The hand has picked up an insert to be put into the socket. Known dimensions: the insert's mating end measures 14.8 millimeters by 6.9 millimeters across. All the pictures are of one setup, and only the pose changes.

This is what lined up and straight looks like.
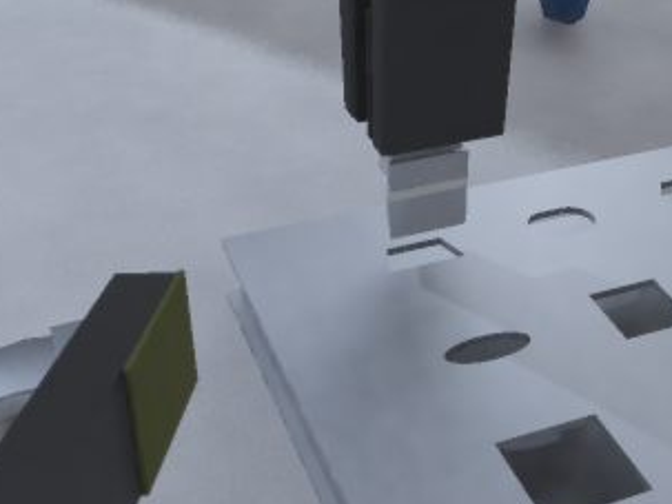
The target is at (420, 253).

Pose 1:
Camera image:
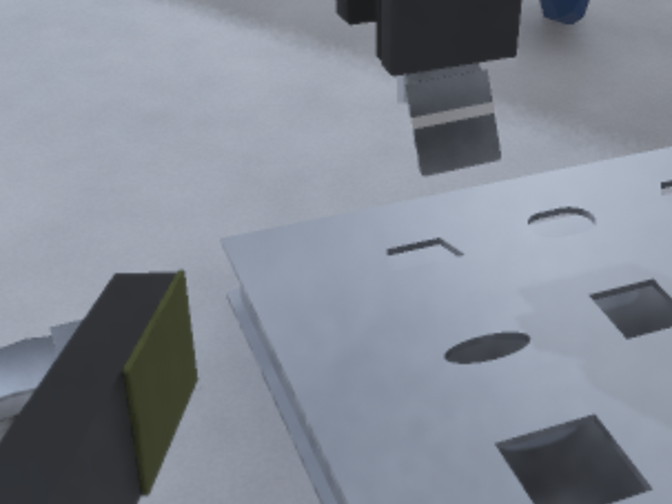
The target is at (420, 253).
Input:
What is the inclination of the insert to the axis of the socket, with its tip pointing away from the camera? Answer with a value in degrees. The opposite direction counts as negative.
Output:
-23
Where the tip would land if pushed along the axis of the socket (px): (451, 274)

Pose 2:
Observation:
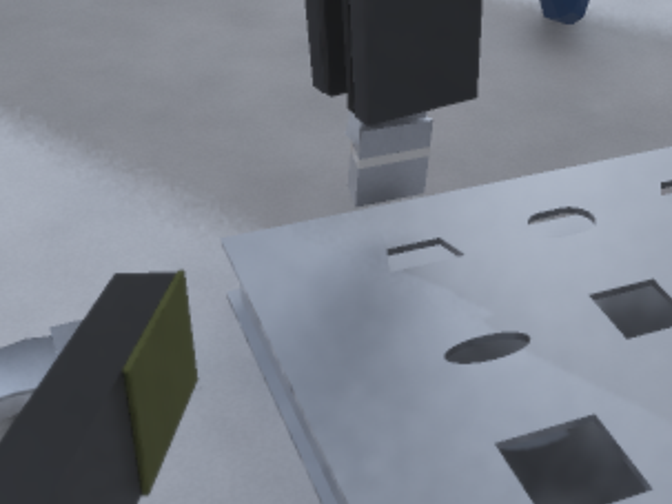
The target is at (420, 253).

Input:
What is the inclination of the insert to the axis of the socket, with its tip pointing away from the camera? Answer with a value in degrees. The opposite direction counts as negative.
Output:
-2
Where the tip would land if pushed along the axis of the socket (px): (381, 229)

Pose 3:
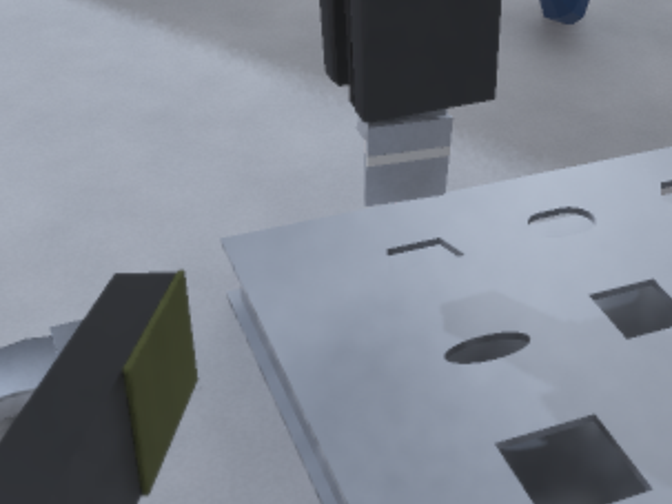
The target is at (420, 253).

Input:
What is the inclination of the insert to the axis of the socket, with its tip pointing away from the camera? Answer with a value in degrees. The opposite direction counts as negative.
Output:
1
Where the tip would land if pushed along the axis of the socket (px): (398, 271)

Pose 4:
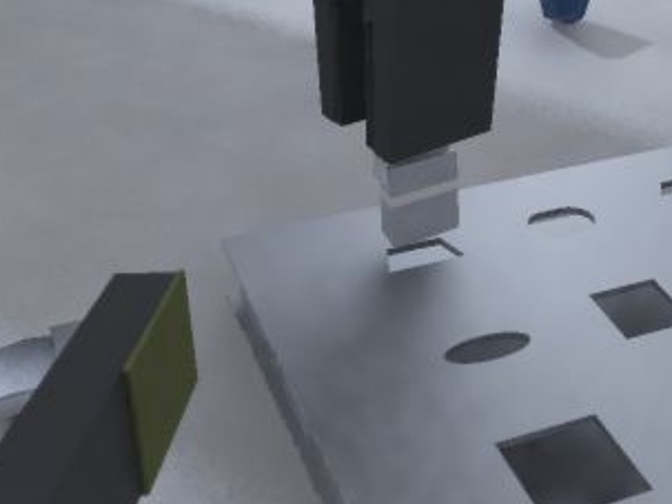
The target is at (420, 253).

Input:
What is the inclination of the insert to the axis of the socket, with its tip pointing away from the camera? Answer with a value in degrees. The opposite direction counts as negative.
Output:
-9
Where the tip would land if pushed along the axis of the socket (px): (416, 245)

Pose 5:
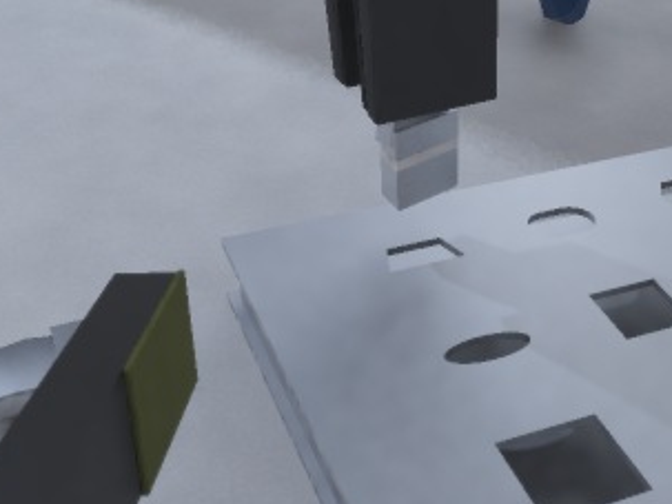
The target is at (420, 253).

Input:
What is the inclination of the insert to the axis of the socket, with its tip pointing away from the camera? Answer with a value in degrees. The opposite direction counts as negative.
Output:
-4
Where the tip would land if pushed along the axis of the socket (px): (415, 235)

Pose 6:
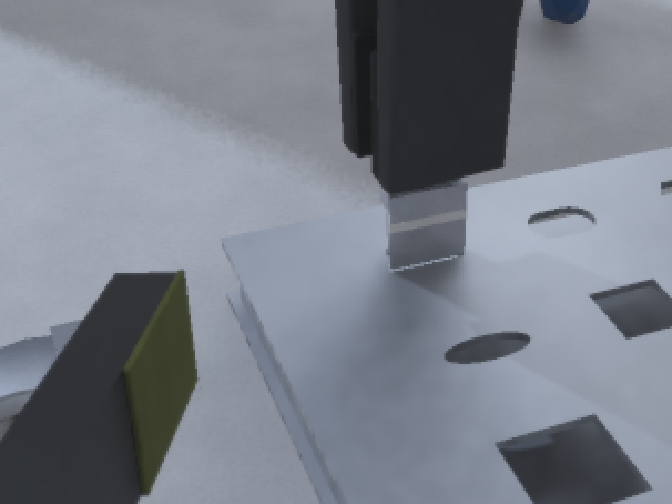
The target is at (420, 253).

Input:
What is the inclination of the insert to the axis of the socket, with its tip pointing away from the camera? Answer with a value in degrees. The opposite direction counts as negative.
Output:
0
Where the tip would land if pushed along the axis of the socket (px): (420, 253)

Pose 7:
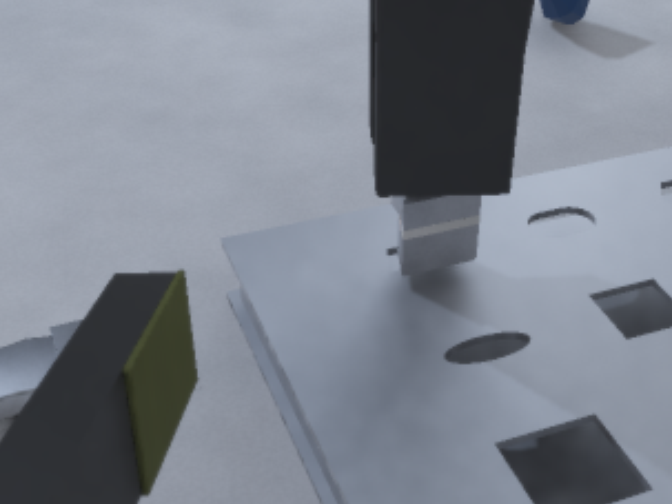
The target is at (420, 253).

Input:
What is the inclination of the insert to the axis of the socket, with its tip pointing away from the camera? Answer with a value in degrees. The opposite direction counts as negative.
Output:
1
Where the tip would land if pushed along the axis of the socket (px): (431, 266)
